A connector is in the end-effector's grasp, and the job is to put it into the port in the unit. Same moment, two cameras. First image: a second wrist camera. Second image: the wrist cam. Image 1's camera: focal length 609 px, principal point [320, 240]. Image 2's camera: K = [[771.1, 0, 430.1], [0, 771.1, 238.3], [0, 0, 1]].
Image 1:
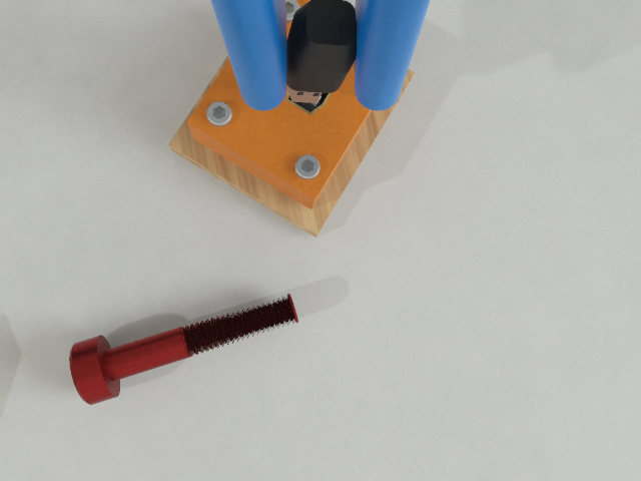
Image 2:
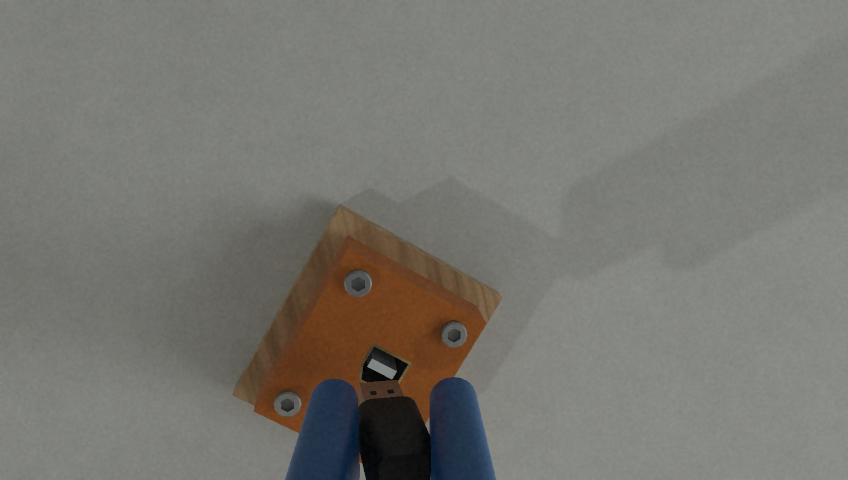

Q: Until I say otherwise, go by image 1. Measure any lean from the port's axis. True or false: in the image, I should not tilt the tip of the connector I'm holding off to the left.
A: True

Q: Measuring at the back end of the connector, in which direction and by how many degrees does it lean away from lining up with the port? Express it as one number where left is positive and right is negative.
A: -5.2°

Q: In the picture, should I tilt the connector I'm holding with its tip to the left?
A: No

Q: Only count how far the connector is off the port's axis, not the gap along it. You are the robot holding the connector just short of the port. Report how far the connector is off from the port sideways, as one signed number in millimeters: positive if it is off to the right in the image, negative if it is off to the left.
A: -1.0 mm

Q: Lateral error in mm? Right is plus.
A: -1.0 mm

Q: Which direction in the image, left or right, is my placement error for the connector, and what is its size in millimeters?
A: Left, 1.0 mm

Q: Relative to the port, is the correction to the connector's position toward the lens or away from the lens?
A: Away from the lens

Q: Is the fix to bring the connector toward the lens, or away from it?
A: Away from the lens, 2.5 mm.

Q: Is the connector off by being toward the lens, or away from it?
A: Toward the lens, 2.5 mm.

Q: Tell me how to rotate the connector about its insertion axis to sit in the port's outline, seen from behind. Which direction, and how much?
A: Clockwise, 30.6 degrees

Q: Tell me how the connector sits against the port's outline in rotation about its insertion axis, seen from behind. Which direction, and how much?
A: Counterclockwise, 30.6 degrees

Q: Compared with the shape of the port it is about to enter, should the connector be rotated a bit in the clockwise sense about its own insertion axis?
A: Yes
